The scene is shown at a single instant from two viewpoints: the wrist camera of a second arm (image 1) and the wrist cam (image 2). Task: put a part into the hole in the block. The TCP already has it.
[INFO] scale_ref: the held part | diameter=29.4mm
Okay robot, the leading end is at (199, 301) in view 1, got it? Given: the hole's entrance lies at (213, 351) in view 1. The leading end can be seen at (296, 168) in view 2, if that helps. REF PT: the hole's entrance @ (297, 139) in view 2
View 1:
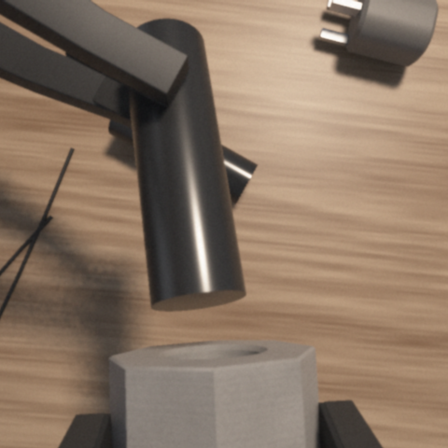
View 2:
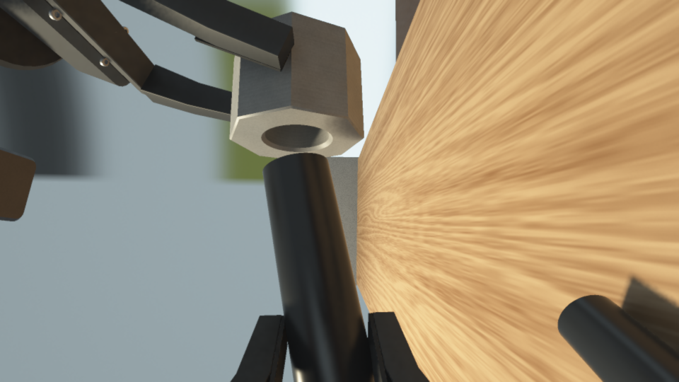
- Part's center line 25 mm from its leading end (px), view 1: (188, 225)
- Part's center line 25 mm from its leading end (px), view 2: (306, 222)
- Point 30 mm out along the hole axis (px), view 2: (297, 202)
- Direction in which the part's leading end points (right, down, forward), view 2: [-0.21, -0.92, 0.33]
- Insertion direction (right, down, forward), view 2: [-0.02, -0.97, 0.24]
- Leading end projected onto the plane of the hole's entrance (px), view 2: (296, 136)
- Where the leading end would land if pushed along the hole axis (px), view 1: (201, 351)
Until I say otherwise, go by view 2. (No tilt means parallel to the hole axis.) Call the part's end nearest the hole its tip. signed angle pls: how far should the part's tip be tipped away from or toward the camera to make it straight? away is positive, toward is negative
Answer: -7°
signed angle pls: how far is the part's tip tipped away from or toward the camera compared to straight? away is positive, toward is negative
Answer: +7°
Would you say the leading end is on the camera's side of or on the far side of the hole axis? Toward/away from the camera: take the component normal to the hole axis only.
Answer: Camera's side
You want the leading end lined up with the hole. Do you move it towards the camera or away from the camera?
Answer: Away
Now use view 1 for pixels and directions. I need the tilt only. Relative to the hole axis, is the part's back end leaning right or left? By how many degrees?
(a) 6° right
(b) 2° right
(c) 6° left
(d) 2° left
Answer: c
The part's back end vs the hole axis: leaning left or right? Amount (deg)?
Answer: 6° left
